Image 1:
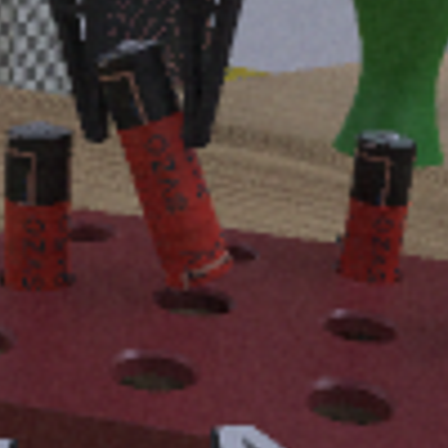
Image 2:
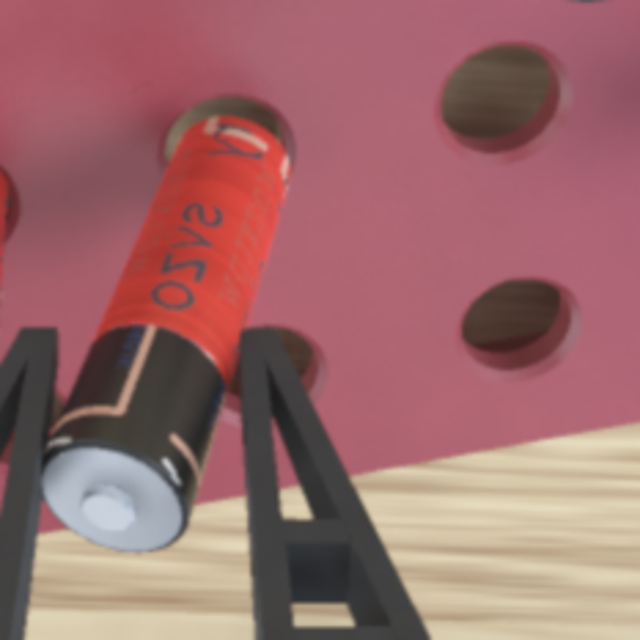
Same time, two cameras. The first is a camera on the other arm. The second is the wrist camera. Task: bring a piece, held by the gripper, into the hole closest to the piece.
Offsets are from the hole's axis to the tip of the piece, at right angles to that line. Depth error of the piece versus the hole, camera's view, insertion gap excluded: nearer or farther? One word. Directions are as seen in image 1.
farther

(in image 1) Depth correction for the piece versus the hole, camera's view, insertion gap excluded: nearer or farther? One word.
nearer

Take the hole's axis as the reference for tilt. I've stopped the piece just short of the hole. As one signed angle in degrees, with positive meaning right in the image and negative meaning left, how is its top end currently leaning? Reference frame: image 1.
-21°

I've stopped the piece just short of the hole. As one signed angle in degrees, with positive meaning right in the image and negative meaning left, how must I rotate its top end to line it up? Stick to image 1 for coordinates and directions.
21°

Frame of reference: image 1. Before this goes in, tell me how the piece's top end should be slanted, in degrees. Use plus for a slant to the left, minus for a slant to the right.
-21°

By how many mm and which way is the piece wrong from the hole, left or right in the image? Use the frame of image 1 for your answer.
0.7 mm right

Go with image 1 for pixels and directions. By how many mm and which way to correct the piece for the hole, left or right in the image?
0.7 mm left

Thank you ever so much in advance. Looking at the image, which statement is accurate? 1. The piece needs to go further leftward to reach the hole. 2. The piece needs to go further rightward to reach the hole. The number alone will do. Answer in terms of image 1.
1
